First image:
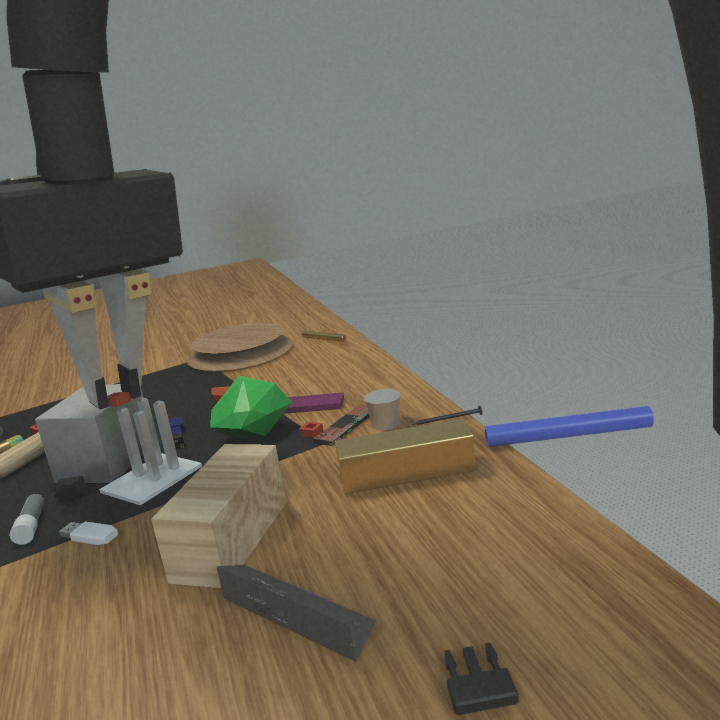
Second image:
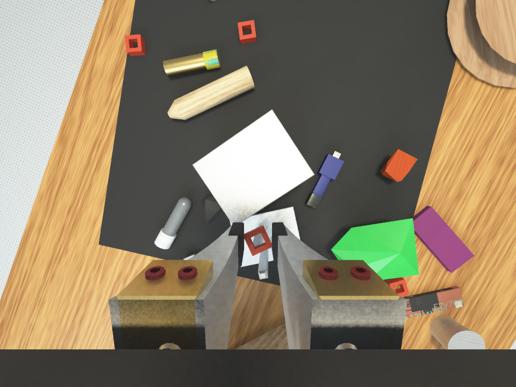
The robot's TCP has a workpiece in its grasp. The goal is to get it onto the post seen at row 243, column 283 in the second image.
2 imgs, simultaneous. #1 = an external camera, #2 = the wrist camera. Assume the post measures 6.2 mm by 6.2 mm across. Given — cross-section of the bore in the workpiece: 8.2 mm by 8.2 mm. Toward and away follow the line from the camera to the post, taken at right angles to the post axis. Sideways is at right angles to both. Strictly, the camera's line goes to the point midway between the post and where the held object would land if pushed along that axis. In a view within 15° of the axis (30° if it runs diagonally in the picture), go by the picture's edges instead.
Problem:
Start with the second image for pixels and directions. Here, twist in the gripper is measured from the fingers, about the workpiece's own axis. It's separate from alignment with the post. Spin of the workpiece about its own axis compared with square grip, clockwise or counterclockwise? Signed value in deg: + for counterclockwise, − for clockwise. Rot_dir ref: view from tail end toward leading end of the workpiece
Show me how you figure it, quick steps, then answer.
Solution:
Across its leading end, its midline runs from (248, 243) to (267, 234)
Square in the fingers, that would run from (247, 239) to (268, 239)
So it's rolled about 25° counterclockwise
Answer: +25
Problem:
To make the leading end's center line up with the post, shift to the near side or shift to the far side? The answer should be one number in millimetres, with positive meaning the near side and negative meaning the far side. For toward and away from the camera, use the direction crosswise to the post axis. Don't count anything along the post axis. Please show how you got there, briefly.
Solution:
The second image: leading end at (257, 239), post at (283, 243)
The first image: leading end at (117, 403), post at (141, 398)
Let g be the gap along the axis, d the offset away from the second image's camera, and s the offset to the right in the second image
s ≈ -18.1 mm
In the second image it looks -6.7 mm out along the axis: 0.3 g + 0.94 d + 0.18 s = -6.7
In the first image it looks 0.6 mm out along the axis: 0.94 g - 0.3 d + 0.13 s = 0.6
Solving: g = 1.8 mm, d = -4.2 mm
Answer: -4.2
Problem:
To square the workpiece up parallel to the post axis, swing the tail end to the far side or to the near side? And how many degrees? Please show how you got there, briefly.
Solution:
Leading end at (257, 239)
10 mm back along its center line: (258, 242)
If it were straight, that would be at (257, 243)
The difference has a component of 1.3 px to the near side
At about 1.51 px/mm, that's 1.3 / 1.51 = 0.9 mm
Its tail end leans asin(0.9 / 10) = 5° that way, so its leading end points to the far side
Answer: far side, 5°
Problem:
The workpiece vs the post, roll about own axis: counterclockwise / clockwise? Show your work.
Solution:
Across its leading end, its midline runs from (248, 243) to (267, 234)
Matched to the post, that would run from (247, 241) to (268, 236)
So it's rolled about 12° counterclockwise
Answer: counterclockwise
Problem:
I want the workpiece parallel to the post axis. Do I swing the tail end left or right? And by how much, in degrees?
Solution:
left, 4°
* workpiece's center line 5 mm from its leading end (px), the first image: (116, 397)
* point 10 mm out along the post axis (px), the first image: (138, 386)
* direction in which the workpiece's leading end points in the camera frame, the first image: [0.14, 0.96, 0.23]
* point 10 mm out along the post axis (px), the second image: (285, 248)
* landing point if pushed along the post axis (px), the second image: (258, 238)
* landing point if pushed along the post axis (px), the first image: (118, 405)
